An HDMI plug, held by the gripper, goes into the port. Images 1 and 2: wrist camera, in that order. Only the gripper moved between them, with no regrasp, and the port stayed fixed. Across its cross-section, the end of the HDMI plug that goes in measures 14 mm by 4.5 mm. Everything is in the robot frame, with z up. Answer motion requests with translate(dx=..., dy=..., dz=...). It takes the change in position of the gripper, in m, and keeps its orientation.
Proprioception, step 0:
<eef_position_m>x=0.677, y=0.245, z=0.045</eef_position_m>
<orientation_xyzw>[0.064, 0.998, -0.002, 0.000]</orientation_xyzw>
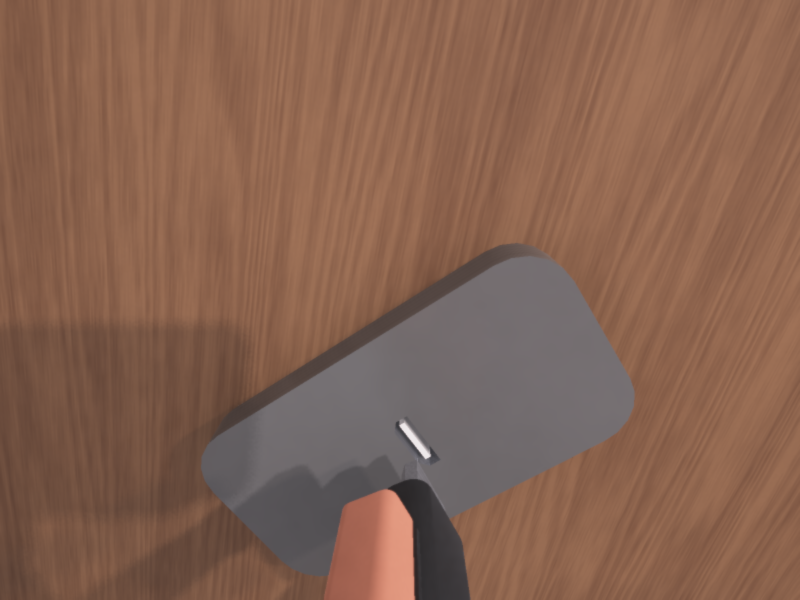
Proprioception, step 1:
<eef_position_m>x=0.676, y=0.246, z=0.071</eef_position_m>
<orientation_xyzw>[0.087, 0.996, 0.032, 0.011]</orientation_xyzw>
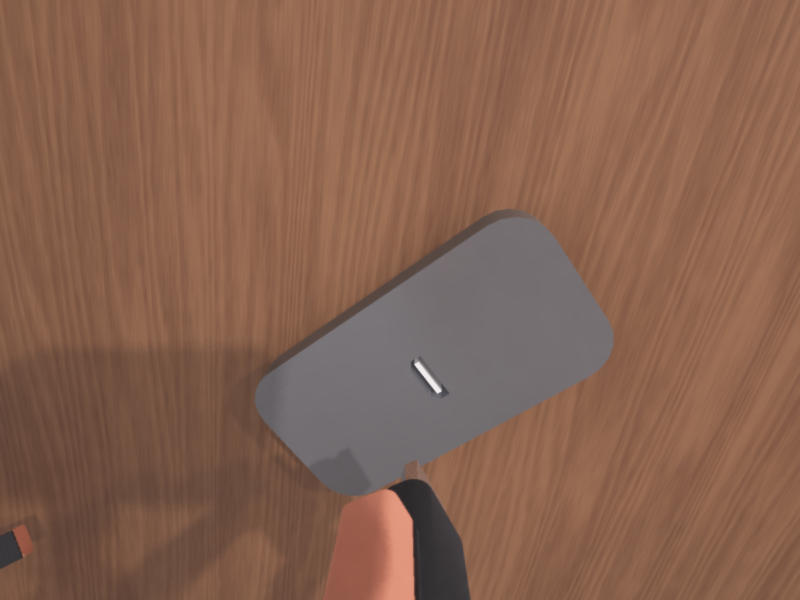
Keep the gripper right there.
translate(dx=0.000, dy=0.000, dz=0.000)

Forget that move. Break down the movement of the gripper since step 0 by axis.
x=-0.001, y=0.001, z=0.026

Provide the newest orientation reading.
[0.087, 0.996, 0.032, 0.011]
